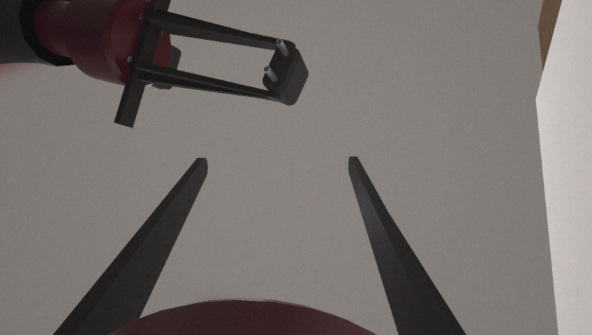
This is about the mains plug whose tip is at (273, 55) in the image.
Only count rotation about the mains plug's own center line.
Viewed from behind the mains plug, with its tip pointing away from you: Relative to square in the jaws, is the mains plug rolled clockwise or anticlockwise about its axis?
Anticlockwise
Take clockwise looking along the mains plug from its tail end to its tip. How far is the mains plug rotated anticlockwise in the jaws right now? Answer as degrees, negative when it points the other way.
9
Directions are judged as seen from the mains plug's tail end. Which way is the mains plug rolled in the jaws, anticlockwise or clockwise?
Anticlockwise
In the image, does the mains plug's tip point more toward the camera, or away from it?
Toward
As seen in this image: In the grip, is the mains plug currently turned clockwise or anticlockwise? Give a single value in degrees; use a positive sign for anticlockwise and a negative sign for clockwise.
-9
